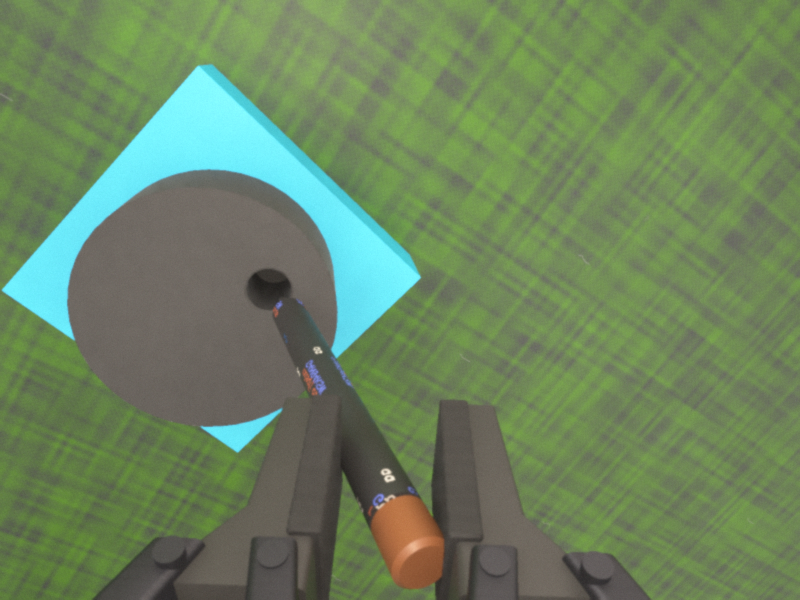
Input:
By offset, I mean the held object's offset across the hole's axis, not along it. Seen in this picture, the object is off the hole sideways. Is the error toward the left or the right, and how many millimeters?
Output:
Toward the right, 4 mm
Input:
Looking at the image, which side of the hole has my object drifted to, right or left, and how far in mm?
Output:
Right, 4 mm
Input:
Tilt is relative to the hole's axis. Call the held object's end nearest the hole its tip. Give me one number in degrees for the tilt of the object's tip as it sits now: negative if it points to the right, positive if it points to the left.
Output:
+13°
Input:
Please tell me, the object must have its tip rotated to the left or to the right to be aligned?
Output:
To the right.
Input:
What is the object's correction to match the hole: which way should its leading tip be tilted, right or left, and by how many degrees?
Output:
Right, 13 degrees
